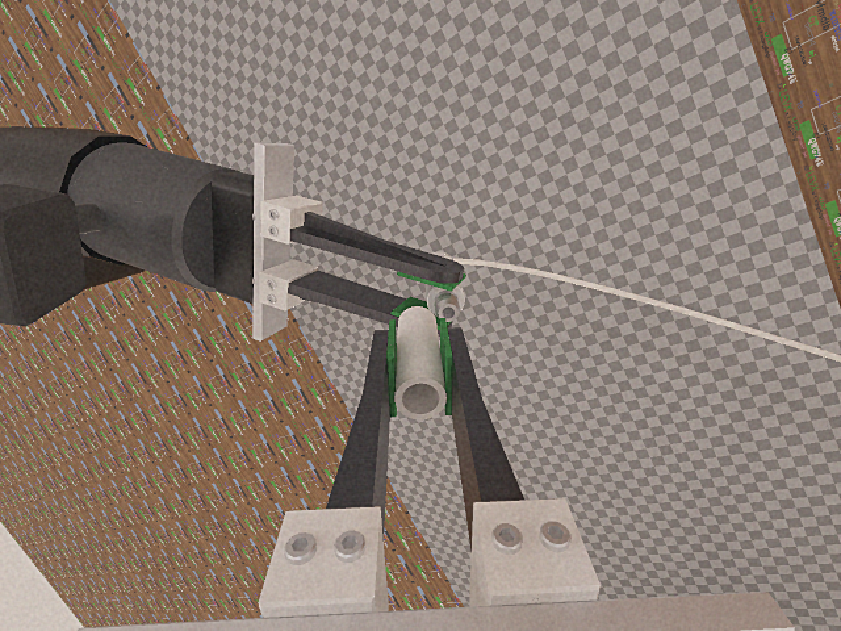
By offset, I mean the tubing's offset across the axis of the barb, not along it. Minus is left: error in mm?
-13.8 mm

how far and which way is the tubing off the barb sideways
13.8 mm left

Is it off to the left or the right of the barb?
left
